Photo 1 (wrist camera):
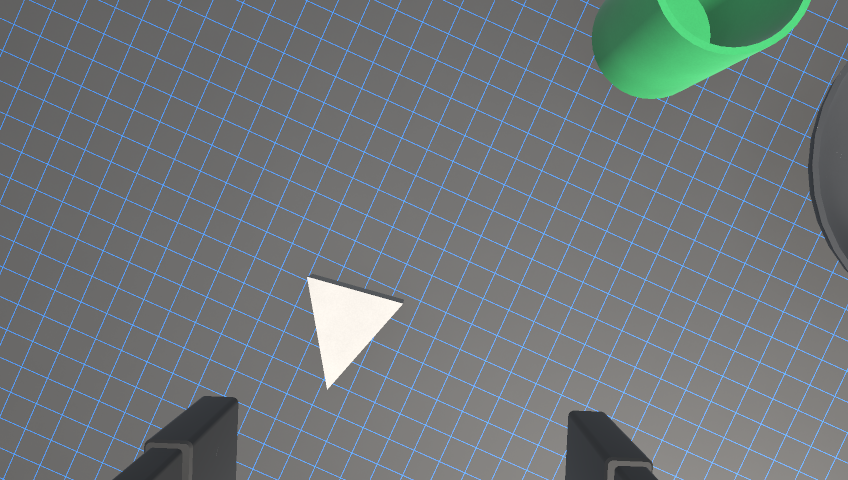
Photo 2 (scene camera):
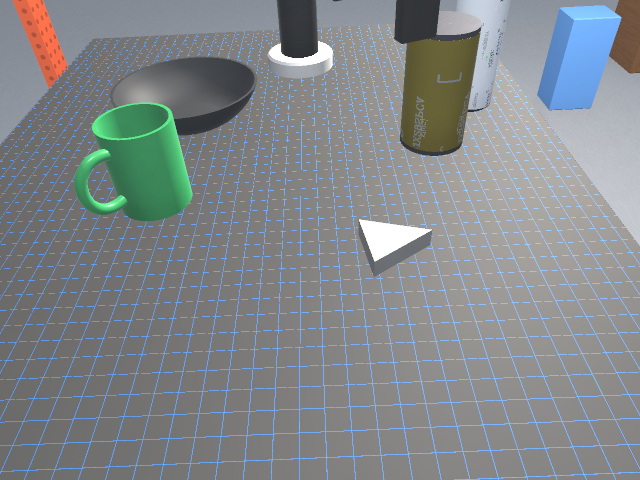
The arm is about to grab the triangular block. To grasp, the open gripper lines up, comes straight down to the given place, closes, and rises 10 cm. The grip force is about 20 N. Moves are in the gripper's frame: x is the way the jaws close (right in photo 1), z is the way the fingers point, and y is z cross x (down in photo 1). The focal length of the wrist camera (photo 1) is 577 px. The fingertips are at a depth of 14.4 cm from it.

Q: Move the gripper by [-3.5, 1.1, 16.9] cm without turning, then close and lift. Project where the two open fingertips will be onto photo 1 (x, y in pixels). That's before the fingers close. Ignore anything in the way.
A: [271, 341] and [422, 347]

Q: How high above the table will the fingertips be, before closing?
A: 0.6 cm

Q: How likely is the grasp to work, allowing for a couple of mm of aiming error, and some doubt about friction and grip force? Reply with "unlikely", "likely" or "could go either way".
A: likely

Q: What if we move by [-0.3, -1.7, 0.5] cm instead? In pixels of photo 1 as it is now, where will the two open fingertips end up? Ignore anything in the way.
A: [232, 368] and [551, 381]
